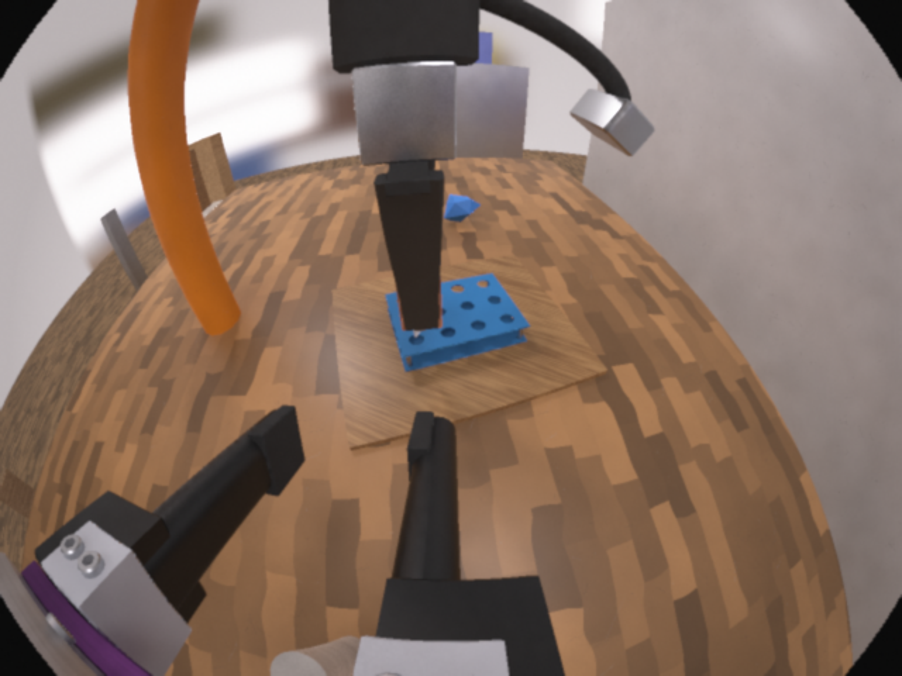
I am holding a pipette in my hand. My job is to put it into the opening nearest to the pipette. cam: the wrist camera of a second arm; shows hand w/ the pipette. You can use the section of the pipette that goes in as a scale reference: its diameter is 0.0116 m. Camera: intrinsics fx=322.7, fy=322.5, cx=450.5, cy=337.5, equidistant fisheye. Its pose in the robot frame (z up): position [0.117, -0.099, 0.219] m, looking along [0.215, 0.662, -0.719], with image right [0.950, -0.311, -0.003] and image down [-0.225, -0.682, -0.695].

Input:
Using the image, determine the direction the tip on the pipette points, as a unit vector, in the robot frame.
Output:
[-0.13, 0.22, -0.97]
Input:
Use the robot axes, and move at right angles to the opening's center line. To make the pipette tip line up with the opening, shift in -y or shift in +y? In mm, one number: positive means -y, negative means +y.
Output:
-6.8
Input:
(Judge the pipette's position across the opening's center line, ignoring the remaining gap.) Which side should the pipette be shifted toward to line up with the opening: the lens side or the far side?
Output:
the far side
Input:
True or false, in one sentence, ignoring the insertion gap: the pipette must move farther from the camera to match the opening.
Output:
True, it must move farther from the camera.
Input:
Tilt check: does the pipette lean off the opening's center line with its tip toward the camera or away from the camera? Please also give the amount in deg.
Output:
Unclear from this view: probably between 2 degrees toward and 32 degrees away. I'd look again from closer, or from another side.
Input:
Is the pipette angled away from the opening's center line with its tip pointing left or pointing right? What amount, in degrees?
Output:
Hard to tell from this view: somewhere between 28 degrees left and 6 degrees right. I'd look again from closer, or from another side.
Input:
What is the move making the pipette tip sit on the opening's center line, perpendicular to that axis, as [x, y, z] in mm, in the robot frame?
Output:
[1.3, 6.8, 0.0]
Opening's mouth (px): (416, 339)
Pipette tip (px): (415, 335)
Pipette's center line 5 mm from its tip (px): (416, 332)
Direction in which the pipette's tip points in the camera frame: [-0.19, 0.56, 0.81]
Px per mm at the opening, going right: 1.2
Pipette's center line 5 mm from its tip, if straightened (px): (415, 331)
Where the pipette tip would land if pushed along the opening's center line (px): (417, 345)
